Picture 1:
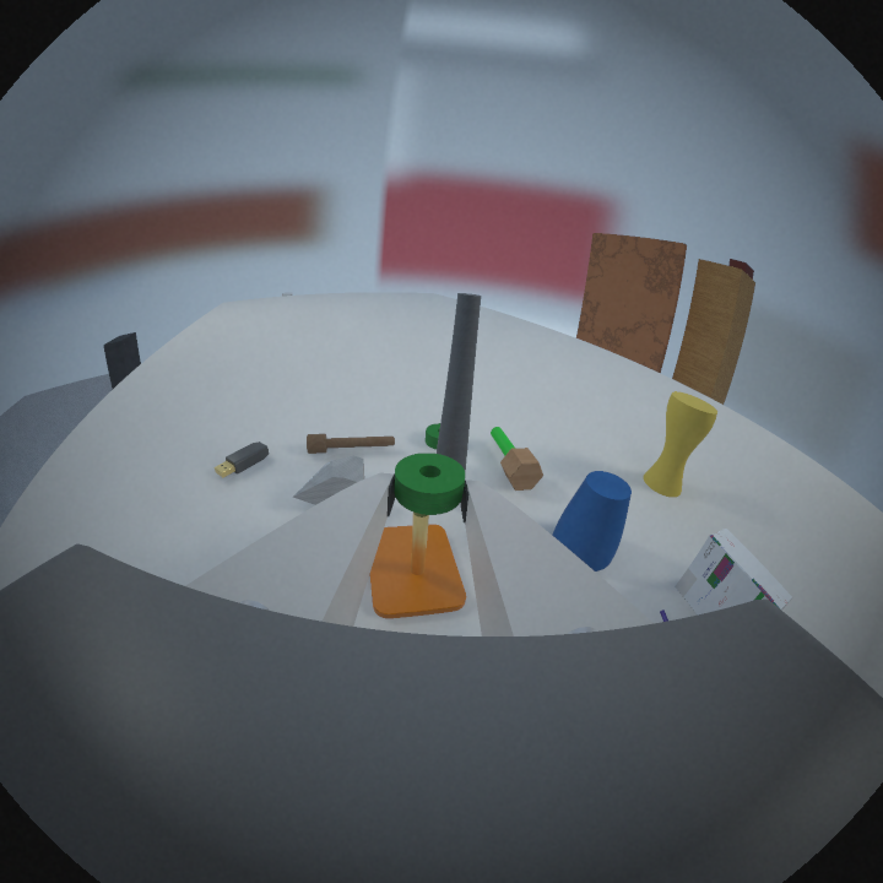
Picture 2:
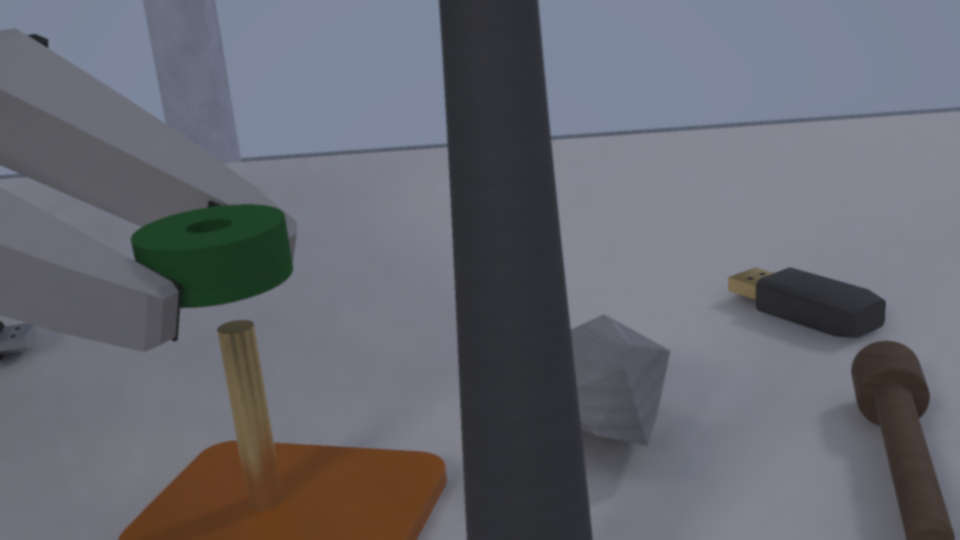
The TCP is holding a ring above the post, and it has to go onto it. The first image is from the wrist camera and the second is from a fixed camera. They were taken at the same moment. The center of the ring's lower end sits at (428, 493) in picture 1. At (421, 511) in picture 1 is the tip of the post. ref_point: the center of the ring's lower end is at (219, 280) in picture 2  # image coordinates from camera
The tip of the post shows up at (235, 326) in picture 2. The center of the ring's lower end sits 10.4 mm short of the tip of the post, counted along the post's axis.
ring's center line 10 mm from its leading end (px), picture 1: (430, 473)
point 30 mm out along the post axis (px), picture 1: (425, 452)
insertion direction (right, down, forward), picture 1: [-0.09, 0.87, 0.48]
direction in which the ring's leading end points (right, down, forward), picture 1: [-0.09, 0.87, 0.49]
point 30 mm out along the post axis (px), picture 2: (209, 176)
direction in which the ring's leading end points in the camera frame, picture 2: [0.09, 0.94, 0.33]
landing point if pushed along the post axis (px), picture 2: (228, 331)
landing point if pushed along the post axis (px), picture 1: (426, 512)

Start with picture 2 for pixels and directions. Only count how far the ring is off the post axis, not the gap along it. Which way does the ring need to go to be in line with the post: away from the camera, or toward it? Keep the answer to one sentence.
It needs to go away from the camera.

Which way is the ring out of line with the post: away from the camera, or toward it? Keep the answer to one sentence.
It is out of line toward the camera.

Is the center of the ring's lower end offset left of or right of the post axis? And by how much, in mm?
left, 1.6 mm

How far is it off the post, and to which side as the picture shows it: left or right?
1.6 mm to the left

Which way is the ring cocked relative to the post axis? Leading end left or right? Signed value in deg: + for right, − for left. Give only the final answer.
1

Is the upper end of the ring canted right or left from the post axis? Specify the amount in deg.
left, 1 degree
